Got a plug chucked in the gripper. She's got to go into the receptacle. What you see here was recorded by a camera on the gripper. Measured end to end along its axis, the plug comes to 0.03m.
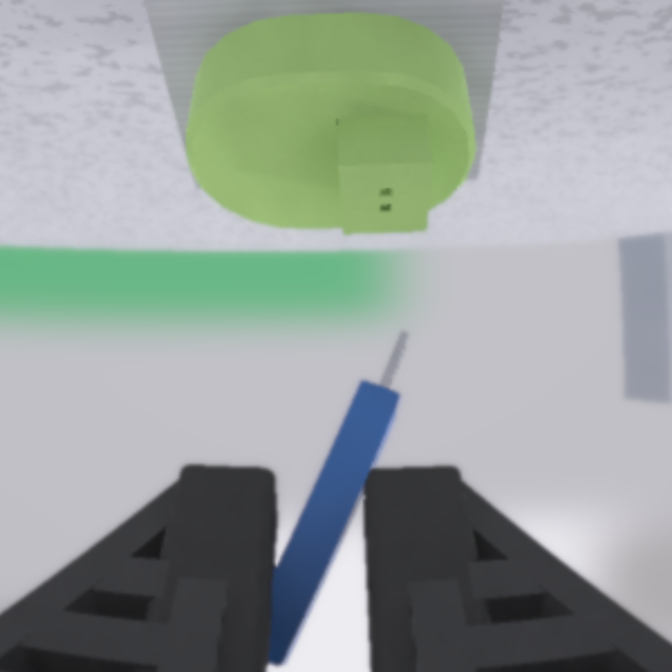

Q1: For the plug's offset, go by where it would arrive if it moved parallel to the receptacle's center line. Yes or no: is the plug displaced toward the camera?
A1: No
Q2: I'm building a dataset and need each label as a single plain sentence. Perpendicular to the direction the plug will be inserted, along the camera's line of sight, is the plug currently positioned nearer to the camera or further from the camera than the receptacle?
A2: It is positioned further from the camera.
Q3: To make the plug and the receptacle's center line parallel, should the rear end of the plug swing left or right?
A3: Right
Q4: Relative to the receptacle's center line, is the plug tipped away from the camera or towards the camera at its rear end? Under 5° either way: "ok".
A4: ok
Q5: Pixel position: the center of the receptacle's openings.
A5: (385, 200)
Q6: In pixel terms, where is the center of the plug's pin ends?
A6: (403, 339)
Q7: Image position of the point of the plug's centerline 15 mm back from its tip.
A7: (339, 491)
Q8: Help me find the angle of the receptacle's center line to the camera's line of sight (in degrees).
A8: 53
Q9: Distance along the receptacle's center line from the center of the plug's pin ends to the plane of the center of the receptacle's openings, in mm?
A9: 14.1 mm
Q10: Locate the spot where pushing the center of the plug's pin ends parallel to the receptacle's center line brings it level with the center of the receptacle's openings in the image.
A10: (395, 211)
